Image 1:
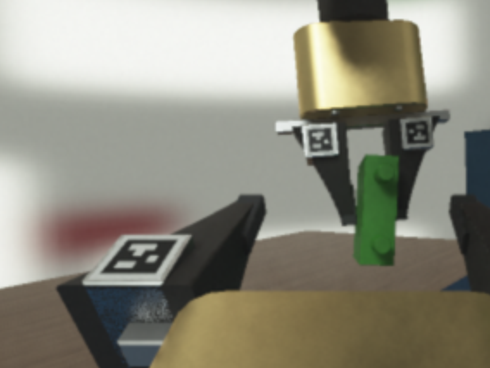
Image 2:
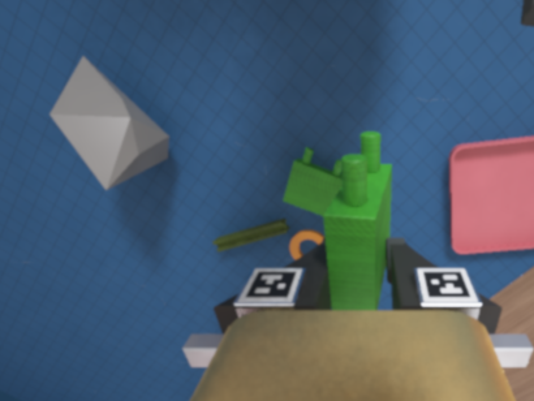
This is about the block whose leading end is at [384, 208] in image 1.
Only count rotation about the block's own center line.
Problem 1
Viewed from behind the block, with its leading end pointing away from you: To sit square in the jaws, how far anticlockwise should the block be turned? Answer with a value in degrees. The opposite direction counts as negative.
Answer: -9
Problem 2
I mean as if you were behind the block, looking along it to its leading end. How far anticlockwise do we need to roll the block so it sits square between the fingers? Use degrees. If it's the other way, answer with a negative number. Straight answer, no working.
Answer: -9
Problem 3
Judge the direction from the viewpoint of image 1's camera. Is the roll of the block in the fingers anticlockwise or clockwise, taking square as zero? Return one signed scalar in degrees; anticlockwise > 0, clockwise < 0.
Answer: -9
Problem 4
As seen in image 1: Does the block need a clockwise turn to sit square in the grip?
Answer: No
